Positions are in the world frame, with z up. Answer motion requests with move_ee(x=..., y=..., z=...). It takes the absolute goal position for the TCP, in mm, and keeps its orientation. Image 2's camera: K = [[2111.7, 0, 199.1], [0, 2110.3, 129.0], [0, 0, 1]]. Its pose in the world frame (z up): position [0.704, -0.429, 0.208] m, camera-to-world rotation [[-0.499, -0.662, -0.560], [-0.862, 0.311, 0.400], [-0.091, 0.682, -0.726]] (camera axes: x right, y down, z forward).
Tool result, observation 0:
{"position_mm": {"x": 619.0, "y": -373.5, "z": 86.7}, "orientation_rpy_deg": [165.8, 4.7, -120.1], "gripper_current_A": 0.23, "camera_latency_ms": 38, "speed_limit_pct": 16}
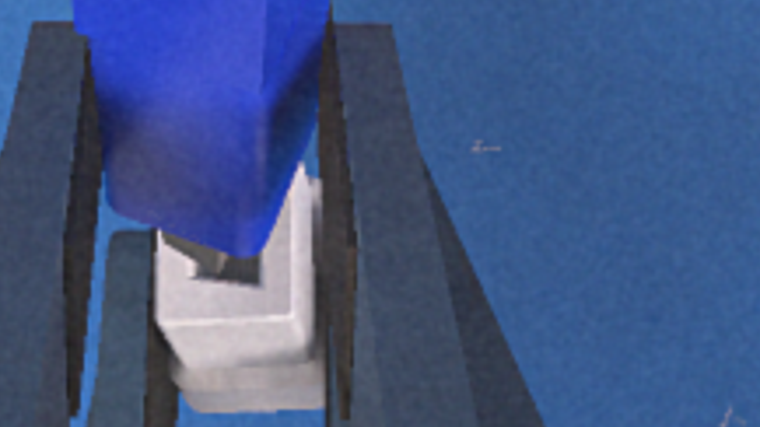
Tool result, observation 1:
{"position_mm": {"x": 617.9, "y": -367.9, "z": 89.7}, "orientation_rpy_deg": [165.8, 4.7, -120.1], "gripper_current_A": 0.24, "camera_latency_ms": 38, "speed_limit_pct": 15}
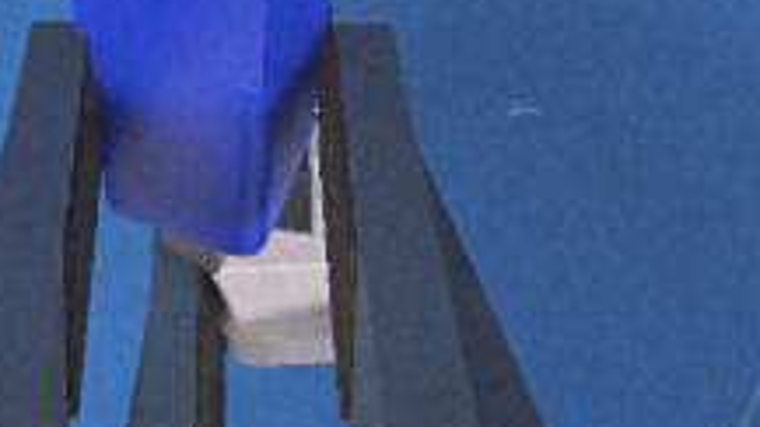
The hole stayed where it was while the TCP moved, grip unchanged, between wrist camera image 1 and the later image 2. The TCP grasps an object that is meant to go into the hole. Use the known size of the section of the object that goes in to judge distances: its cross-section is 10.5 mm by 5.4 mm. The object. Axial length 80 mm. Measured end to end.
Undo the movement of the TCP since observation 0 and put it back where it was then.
move_ee(x=619.0, y=-373.5, z=86.7)
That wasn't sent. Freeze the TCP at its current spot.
move_ee(x=617.9, y=-367.9, z=89.7)
